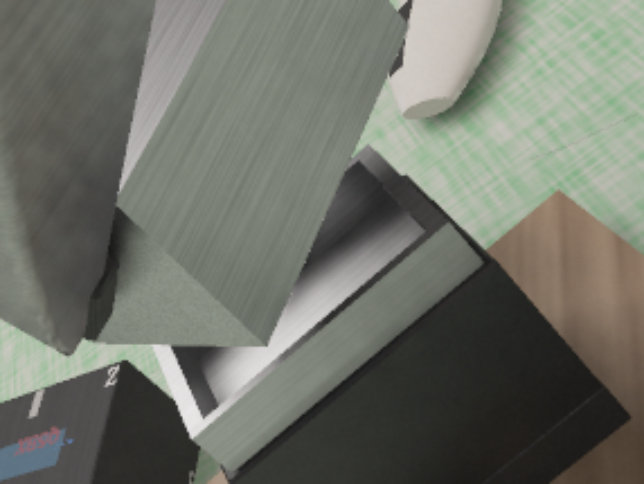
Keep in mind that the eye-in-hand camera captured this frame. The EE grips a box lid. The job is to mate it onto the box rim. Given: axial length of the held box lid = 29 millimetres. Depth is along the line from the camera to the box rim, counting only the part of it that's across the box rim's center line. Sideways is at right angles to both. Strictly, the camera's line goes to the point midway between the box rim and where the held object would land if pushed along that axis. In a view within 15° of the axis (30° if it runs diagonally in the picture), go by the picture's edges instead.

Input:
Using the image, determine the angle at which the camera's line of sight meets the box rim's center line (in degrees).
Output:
54
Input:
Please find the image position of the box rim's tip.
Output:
(284, 283)
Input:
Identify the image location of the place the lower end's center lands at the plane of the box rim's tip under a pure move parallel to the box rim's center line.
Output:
(320, 257)
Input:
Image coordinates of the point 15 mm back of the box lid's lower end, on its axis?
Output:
(188, 121)
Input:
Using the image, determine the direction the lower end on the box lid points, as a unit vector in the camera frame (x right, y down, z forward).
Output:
[0.65, 0.62, 0.44]
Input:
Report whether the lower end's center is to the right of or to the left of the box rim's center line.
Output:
right
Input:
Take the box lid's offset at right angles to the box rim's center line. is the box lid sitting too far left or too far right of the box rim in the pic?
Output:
too far right
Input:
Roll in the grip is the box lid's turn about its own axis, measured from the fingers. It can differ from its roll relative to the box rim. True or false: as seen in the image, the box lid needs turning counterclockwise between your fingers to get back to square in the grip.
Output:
False
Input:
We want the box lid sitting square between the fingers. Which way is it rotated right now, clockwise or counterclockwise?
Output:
Right now it's rotated counterclockwise, by 5°.
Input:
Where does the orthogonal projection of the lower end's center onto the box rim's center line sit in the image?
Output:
(215, 215)
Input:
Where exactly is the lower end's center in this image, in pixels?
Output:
(252, 187)
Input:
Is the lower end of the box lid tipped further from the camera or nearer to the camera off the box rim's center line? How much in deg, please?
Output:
0°
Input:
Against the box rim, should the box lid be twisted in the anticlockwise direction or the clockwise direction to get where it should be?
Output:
clockwise
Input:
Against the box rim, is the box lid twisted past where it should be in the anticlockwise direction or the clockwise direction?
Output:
anticlockwise
